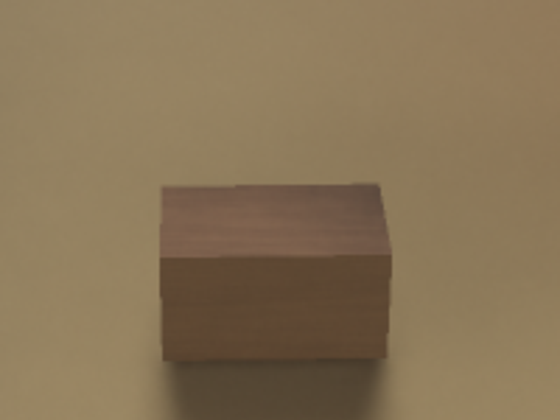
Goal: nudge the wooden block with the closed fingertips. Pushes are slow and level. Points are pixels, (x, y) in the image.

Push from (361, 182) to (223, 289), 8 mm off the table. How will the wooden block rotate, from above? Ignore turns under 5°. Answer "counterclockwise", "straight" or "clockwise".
counterclockwise
